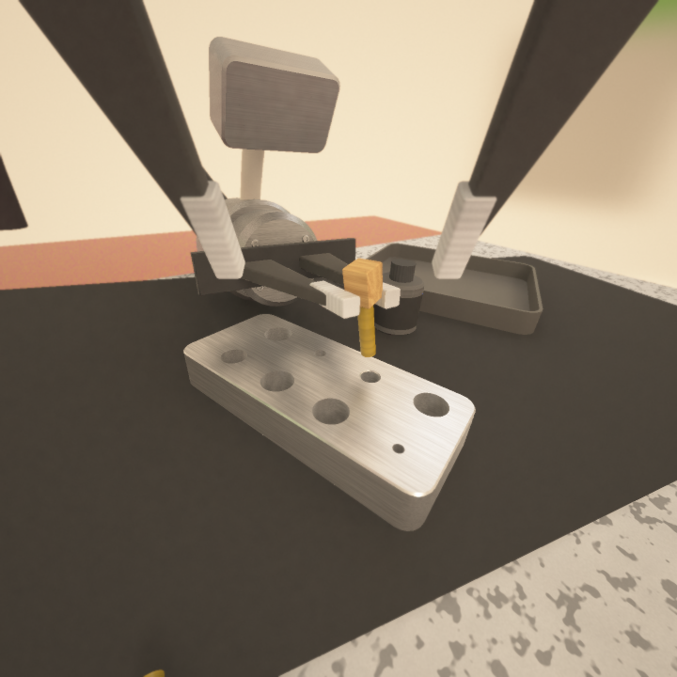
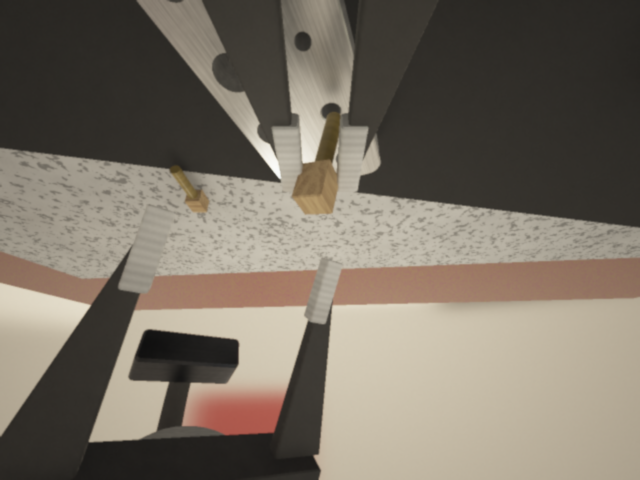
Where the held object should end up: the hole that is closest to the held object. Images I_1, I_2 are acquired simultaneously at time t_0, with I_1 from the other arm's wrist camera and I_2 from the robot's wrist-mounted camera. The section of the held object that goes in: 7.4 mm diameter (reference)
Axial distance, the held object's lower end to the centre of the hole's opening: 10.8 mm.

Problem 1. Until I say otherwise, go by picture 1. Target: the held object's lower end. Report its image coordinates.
[368, 352]
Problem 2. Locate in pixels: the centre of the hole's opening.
[370, 376]
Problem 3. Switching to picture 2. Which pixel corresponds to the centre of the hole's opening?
[331, 112]
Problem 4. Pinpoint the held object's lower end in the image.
[334, 119]
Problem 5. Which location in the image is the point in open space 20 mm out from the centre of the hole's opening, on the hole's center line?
[332, 143]
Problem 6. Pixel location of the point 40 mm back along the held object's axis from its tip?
[315, 191]
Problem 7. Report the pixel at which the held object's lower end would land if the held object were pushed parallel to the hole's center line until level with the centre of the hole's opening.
[334, 103]
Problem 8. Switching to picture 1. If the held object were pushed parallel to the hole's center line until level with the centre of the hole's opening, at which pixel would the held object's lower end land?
[366, 370]
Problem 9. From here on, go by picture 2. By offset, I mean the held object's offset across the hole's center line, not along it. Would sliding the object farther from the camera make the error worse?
No
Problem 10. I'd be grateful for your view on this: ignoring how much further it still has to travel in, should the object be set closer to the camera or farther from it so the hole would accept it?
farther
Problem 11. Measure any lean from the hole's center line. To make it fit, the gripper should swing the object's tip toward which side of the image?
Left
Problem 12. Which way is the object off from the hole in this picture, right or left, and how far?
Right, 1.5 mm
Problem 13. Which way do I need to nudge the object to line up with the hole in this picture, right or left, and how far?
Left, 1.5 mm
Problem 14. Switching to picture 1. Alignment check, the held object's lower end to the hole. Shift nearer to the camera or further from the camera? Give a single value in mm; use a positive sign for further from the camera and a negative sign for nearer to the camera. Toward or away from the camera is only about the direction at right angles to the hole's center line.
-4.5
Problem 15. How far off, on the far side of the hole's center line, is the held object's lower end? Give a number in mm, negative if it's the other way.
4.5
